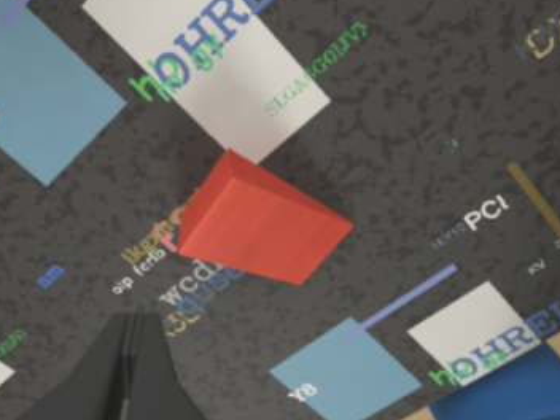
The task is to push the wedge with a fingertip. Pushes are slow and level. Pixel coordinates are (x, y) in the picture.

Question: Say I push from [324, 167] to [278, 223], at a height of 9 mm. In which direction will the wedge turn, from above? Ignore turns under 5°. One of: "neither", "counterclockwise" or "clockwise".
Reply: clockwise
